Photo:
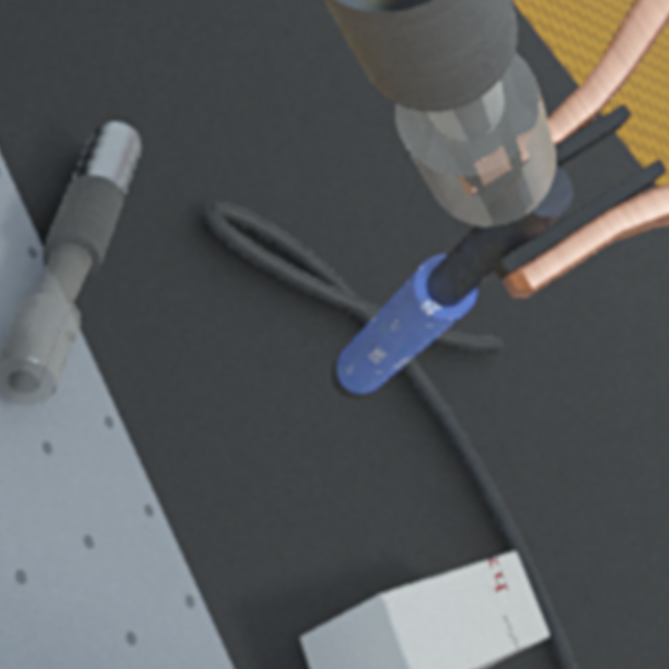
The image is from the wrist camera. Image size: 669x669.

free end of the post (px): [546, 190]
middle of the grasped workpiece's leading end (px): [491, 162]
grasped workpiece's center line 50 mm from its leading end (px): [436, 31]
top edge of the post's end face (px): [546, 163]
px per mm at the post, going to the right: 6.8
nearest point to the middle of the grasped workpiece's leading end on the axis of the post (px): [568, 169]
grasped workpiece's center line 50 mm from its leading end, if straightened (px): [599, 37]
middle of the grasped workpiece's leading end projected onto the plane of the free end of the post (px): [472, 183]
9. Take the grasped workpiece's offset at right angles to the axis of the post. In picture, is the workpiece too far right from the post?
No
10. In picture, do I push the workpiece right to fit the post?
Yes
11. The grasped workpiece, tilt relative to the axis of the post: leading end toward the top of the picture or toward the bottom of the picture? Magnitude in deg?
0°
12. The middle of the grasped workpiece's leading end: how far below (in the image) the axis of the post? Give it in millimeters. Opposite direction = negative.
-0.1
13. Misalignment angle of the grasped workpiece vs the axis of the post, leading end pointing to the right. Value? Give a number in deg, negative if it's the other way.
20
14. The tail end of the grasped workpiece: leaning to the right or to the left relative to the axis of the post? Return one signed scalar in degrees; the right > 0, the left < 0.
-20
